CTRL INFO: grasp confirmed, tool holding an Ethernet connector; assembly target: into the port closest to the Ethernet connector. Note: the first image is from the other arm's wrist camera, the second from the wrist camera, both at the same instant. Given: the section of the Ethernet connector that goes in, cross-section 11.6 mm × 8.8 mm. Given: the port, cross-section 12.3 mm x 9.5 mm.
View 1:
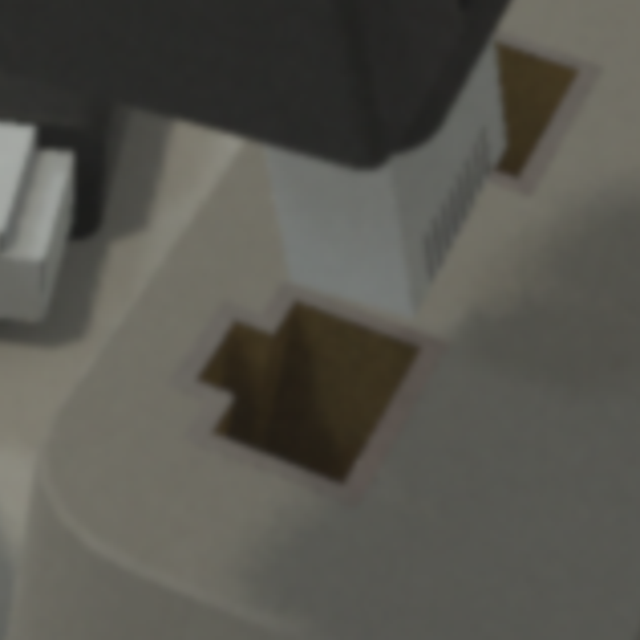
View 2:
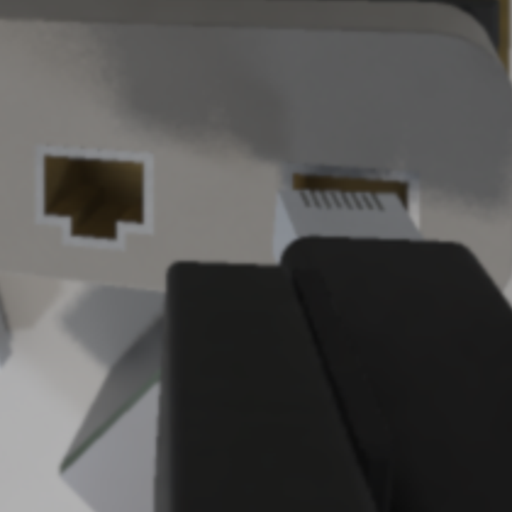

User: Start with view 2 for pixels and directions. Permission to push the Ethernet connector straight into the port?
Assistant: Not yet. Tilt the Ethernet connector's tail end 19° left and 6° towards the camera, pivoting on its tip. Roll it 4° counterclockwise, as seen from its tail end. Move the Ethernet connector 1.3 mm right and 1.7 mm away from the camera. Then push it straight in.
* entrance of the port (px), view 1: (318, 390)
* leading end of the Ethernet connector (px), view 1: (399, 216)
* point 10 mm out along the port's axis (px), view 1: (351, 241)
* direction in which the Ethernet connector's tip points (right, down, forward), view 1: [0.20, 0.68, 0.71]
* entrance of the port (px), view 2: (349, 210)
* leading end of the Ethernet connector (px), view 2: (333, 221)
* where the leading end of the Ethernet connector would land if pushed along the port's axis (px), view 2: (341, 191)
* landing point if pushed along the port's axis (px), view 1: (358, 394)
